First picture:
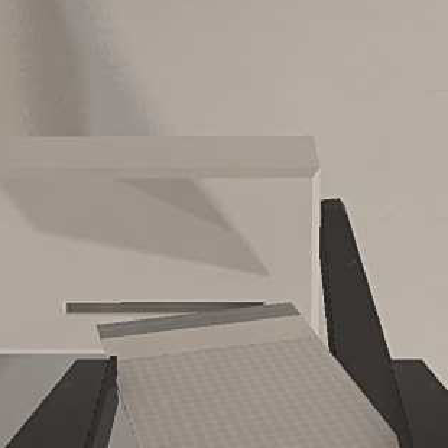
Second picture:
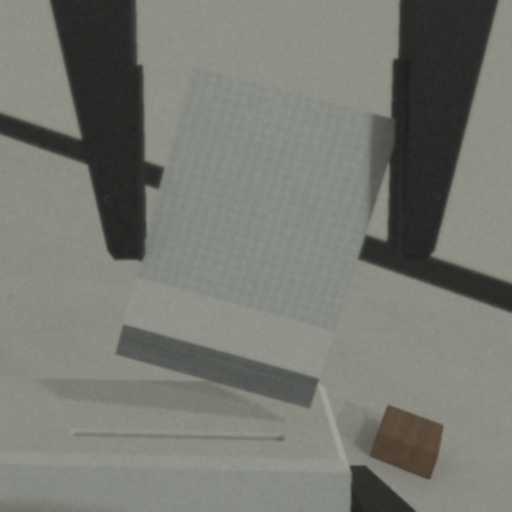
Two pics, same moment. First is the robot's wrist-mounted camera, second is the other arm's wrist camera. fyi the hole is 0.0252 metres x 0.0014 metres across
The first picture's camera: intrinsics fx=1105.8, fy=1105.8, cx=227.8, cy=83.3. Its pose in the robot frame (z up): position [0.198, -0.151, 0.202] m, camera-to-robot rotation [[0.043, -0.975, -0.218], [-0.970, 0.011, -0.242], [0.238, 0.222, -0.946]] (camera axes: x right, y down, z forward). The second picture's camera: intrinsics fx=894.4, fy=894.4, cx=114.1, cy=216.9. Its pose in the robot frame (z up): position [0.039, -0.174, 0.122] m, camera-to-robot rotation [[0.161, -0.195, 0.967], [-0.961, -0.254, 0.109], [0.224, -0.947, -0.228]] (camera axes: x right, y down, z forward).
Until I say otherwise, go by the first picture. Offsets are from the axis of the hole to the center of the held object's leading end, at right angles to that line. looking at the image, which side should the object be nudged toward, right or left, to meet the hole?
left

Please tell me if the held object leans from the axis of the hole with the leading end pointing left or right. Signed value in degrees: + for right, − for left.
-15.4

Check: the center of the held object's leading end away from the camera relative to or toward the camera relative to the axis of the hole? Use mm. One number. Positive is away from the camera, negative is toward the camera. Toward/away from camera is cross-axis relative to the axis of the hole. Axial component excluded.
-2.5

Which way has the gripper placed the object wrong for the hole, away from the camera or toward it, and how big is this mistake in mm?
Toward the camera, 2.5 mm.

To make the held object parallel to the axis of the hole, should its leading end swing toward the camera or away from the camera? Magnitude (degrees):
toward, 2.8°

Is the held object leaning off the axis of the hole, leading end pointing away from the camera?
yes

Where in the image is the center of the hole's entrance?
[164, 308]

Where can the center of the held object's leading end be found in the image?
[195, 314]

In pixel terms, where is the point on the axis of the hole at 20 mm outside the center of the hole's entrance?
[151, 384]

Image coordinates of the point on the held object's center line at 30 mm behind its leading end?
[267, 440]

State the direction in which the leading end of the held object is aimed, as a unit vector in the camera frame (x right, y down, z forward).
[-0.25, -0.20, 0.95]

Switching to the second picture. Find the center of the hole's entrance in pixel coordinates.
[176, 434]

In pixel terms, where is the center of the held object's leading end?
[211, 380]

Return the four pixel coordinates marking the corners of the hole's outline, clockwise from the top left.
[73, 429], [282, 434], [282, 439], [71, 434]

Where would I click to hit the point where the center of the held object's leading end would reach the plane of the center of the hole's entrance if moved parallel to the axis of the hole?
[212, 428]

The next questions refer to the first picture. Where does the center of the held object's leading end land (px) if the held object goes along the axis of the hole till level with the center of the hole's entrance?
[198, 294]
